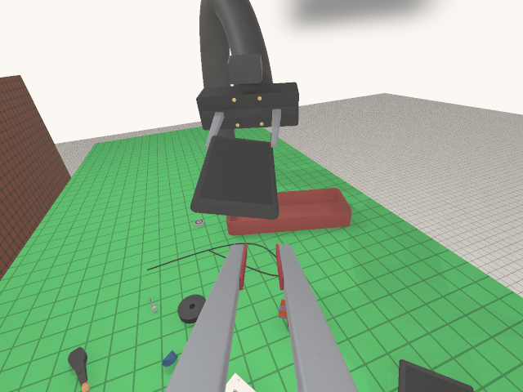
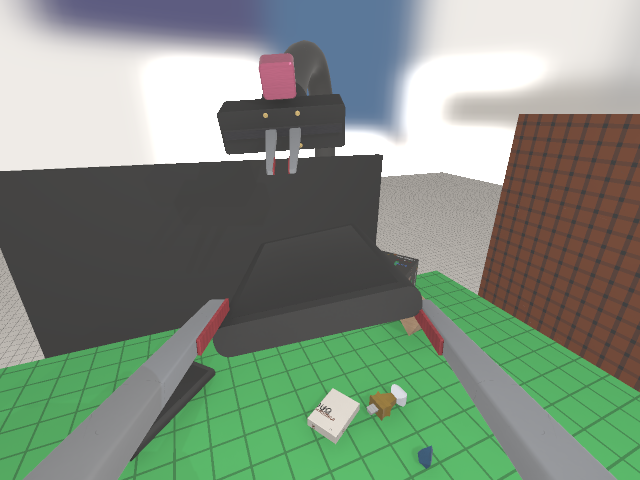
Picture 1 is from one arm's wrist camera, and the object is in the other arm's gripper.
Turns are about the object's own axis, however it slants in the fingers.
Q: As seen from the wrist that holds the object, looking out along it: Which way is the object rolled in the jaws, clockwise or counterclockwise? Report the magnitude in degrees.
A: counterclockwise, 12°

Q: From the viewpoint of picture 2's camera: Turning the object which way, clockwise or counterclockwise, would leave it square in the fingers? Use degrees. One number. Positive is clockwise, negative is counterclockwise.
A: 12
